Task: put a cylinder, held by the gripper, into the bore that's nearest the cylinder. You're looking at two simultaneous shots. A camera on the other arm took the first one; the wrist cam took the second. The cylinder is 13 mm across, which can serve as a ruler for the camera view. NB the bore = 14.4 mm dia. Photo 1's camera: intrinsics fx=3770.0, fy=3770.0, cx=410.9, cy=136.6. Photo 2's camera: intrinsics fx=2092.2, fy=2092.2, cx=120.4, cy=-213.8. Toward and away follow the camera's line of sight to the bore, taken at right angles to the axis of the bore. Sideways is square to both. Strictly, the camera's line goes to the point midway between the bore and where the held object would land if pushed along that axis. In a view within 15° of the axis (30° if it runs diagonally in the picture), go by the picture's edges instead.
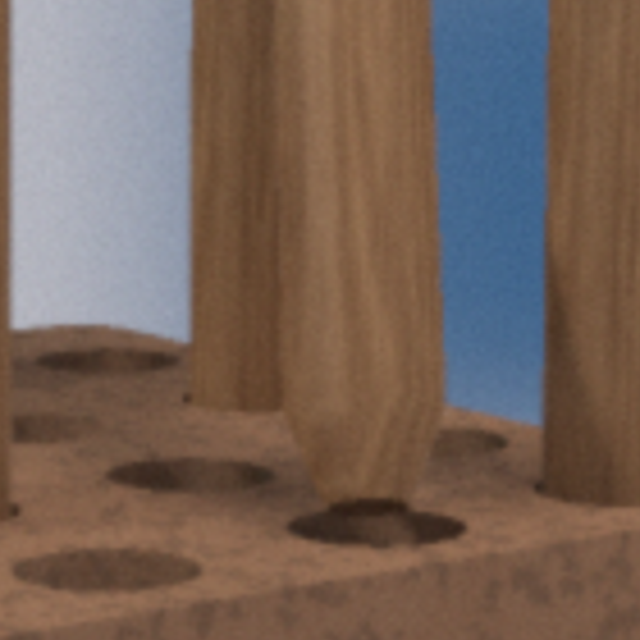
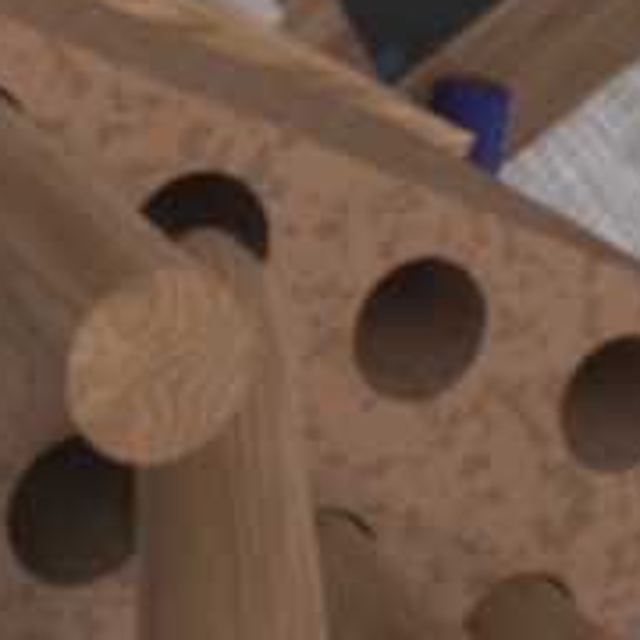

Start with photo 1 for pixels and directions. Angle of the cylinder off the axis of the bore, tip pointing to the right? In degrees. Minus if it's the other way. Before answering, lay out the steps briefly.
Tip at (367, 507)
30 mm back along its center line: (356, 146)
If it were straight, that would be at (371, 130)
The difference has a component of 15.3 px to the left
At about 12.54 px/mm, that's 15.3 / 12.54 = 1.2 mm
Its rear end leans asin(1.2 / 30) = 2° that way, so its tip points to the right
=> 2
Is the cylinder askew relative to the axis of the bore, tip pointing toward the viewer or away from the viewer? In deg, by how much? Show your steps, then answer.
If it were straight, the cylinder would be seen about 78° from end-on
It's seen about 103° from end-on
Its rear end leans 103 - 78 = 25° away from the viewer, so its tip points toward the viewer
=> 25° toward
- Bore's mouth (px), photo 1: (376, 527)
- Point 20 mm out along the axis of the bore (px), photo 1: (379, 276)
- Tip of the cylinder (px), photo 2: (206, 261)
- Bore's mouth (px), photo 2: (198, 247)
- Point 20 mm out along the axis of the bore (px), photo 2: (296, 329)
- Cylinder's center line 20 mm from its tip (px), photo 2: (216, 401)
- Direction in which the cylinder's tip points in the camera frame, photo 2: [0.00, -0.35, 0.94]
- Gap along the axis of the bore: 1.5 mm
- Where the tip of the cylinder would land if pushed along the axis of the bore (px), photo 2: (199, 255)
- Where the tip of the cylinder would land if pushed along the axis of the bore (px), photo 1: (367, 526)
